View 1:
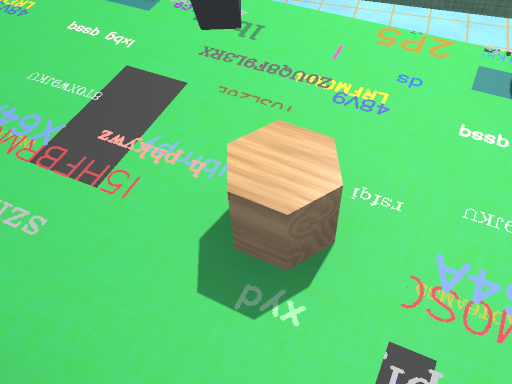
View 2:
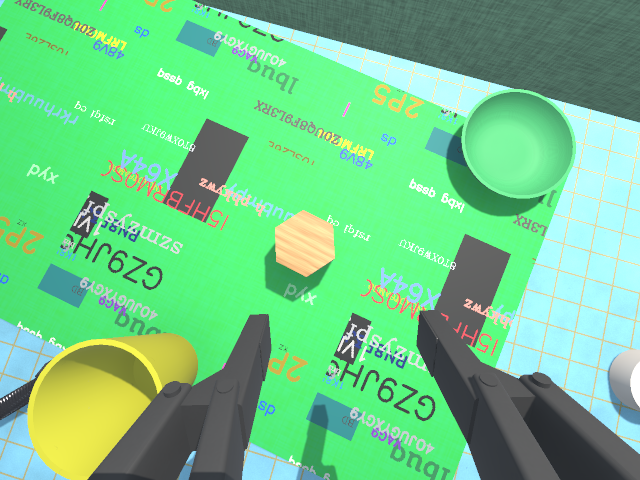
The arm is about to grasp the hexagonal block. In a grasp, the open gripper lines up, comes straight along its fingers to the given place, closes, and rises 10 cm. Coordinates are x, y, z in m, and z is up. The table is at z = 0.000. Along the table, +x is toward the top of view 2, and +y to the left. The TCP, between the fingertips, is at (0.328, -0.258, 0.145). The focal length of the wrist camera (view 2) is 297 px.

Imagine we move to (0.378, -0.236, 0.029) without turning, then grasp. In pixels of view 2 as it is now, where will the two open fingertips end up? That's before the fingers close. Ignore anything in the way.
(267, 241) and (343, 240)

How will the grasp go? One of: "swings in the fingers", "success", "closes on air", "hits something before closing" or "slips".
success
